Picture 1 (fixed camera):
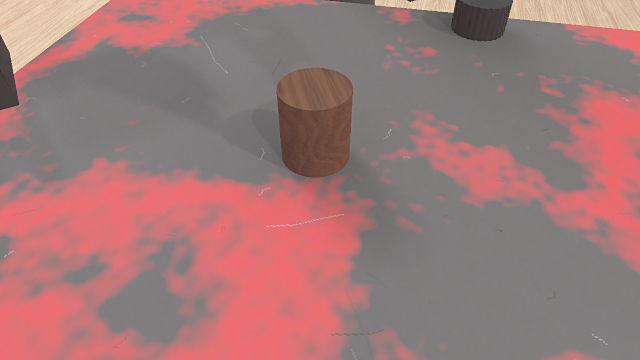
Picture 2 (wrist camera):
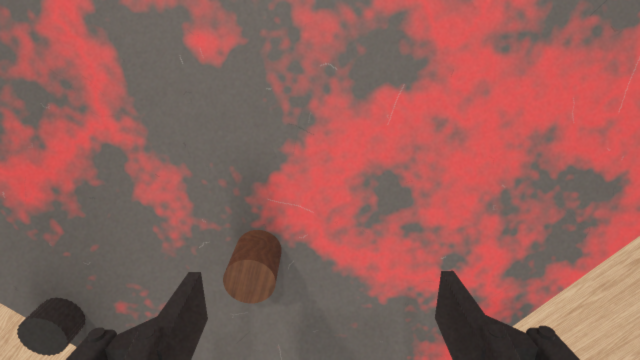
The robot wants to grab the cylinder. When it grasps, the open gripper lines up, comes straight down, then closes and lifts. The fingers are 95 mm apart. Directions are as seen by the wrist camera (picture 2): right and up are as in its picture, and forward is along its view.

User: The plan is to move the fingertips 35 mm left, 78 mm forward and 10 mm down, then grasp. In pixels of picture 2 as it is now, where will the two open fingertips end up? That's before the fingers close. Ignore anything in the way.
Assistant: [189, 271] and [341, 271]

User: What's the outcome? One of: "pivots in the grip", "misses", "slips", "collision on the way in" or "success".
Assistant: success

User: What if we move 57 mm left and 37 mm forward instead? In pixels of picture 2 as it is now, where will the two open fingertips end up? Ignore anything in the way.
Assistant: [116, 272] and [302, 271]

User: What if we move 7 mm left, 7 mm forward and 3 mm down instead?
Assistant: [193, 298] and [416, 297]

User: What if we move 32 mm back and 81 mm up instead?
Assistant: [172, 73] and [470, 71]
